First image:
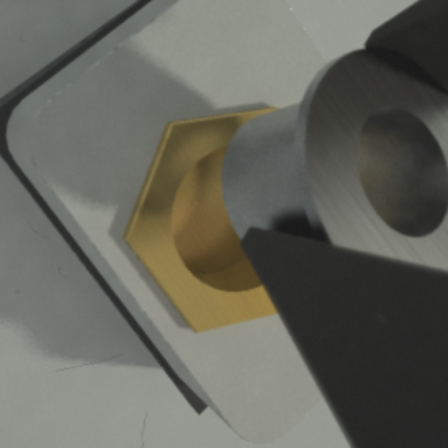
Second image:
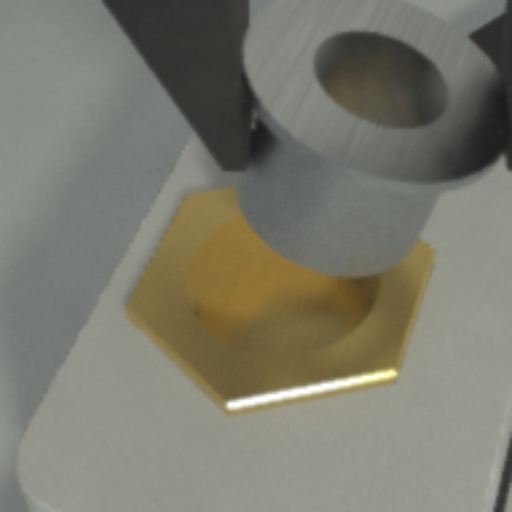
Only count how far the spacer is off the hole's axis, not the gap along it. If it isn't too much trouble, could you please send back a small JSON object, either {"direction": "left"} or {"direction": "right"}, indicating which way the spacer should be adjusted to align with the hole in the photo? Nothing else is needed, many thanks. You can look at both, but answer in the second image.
{"direction": "left"}
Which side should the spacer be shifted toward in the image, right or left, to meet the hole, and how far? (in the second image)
Left, 7.0 mm
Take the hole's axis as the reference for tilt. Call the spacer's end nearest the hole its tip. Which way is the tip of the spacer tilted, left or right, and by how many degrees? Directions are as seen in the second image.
Left, 17 degrees
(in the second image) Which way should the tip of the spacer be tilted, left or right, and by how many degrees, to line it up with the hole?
Right, 17 degrees
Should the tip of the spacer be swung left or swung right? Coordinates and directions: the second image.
It should be swung right.
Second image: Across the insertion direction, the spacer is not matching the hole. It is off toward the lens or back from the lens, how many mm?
Back from the lens, 2.7 mm.
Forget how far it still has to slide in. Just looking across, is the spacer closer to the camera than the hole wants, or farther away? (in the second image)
farther away
